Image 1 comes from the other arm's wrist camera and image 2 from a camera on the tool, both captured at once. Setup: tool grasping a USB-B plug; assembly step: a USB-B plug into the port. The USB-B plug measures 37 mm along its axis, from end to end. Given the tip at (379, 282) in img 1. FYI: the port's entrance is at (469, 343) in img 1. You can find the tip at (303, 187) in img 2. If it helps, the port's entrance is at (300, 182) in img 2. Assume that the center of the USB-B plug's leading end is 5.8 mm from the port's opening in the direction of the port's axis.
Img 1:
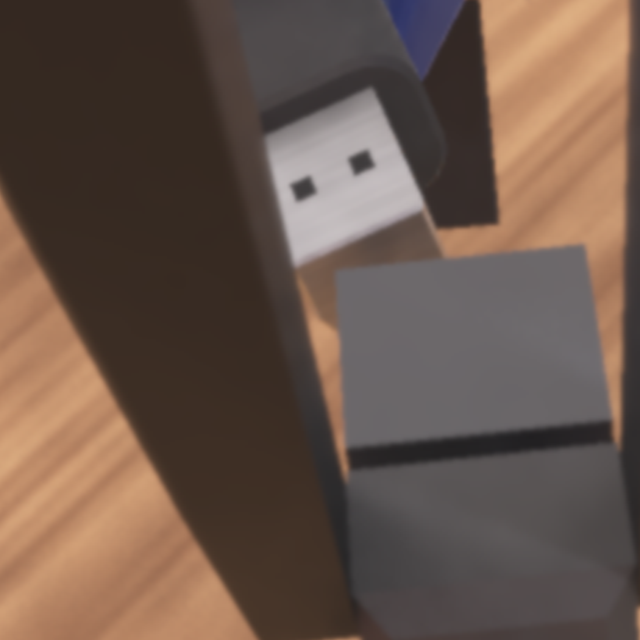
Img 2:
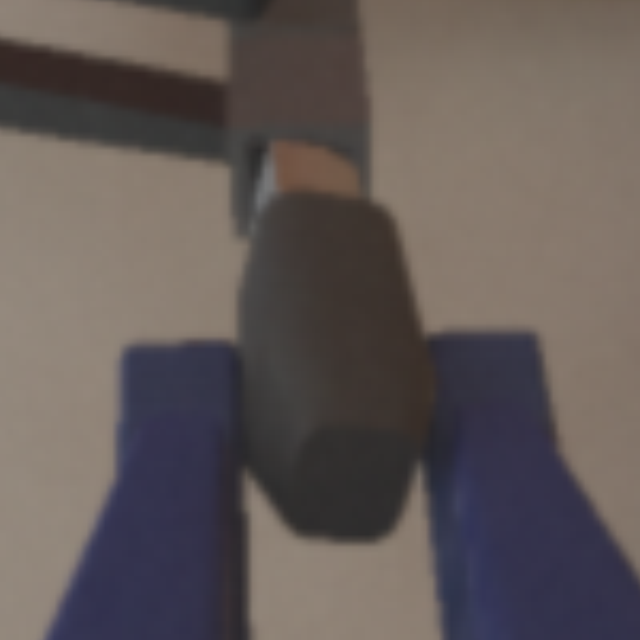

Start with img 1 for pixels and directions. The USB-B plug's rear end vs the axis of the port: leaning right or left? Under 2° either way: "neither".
Left

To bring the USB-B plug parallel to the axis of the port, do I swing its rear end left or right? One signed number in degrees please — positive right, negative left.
+12

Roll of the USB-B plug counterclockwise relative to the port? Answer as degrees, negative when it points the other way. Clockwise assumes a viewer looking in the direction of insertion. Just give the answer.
-14

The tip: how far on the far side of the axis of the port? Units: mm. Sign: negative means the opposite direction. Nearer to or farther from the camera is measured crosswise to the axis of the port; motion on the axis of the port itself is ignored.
+0.2

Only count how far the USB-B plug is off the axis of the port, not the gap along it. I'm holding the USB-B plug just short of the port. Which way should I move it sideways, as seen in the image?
Right.

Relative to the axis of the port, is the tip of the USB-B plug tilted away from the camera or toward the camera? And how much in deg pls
3° toward

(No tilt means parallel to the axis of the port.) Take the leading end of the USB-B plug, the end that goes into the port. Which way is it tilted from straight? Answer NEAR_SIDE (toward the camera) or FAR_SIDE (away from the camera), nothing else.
NEAR_SIDE
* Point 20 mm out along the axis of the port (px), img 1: (445, 113)
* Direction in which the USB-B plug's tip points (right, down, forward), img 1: [0.27, 0.66, -0.71]
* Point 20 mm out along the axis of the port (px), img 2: (310, 353)
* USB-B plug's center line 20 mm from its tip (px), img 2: (325, 327)
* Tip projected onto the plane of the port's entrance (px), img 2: (301, 142)
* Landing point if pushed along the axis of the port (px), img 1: (385, 354)

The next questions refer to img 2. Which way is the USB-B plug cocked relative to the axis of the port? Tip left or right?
Left
